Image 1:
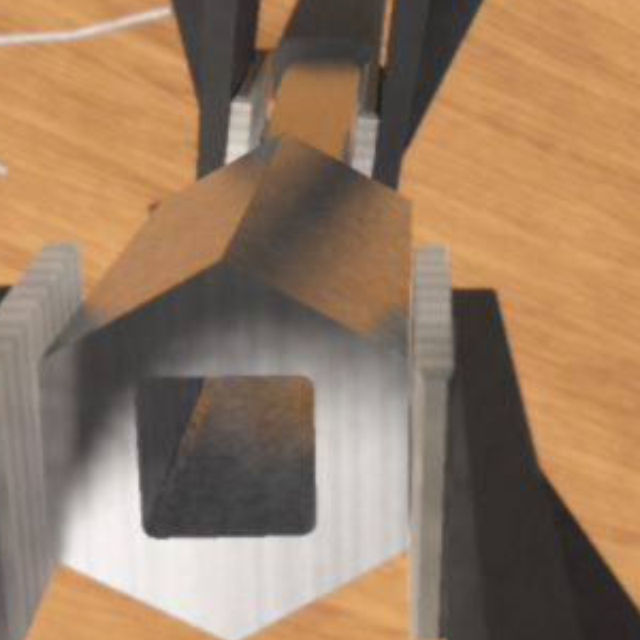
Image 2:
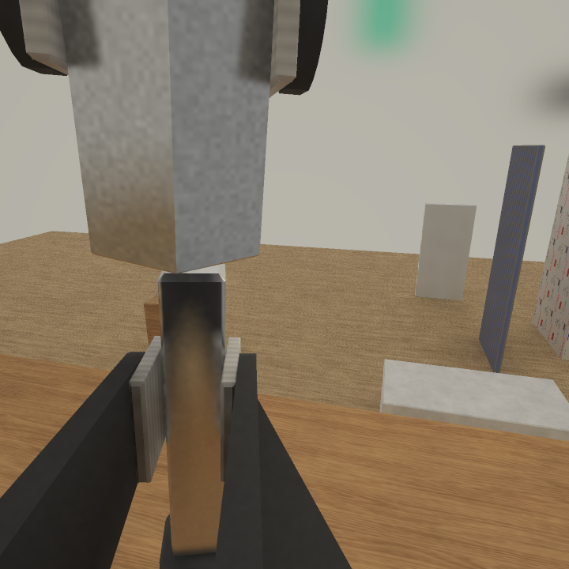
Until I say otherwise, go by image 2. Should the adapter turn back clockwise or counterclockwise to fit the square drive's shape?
clockwise
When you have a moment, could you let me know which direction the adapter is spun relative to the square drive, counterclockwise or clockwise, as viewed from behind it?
Counterclockwise
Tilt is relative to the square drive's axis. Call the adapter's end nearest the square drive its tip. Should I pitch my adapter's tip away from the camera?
No.
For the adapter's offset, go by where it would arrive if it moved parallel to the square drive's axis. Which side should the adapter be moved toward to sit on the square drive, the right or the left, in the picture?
right
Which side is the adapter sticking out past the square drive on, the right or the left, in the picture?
left
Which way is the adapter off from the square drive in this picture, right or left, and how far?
Left, 1.7 mm
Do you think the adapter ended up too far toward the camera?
Yes
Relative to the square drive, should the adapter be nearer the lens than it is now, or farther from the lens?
Farther
